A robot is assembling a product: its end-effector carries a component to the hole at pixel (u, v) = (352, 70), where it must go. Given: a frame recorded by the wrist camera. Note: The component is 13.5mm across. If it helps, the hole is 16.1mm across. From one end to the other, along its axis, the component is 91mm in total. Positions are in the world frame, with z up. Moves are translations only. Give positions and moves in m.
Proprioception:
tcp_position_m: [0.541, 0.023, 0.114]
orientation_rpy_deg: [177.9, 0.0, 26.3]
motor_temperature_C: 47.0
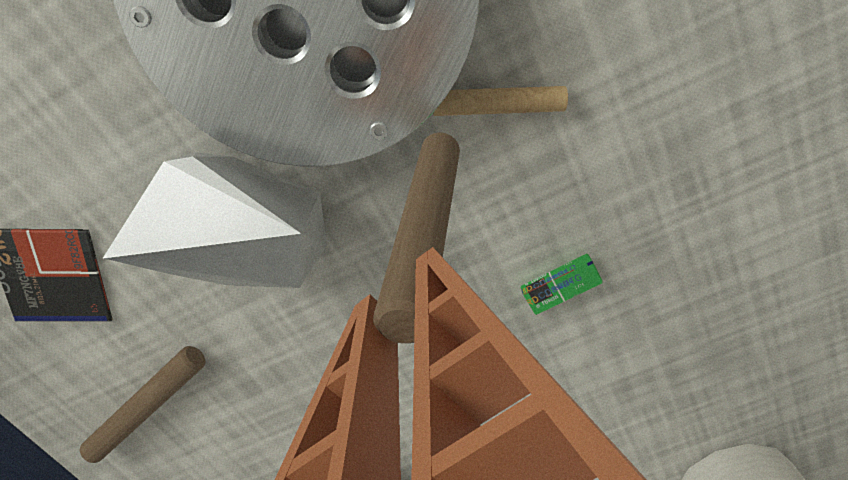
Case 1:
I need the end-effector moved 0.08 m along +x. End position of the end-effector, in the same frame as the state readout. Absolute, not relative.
[0.621, 0.023, 0.114]
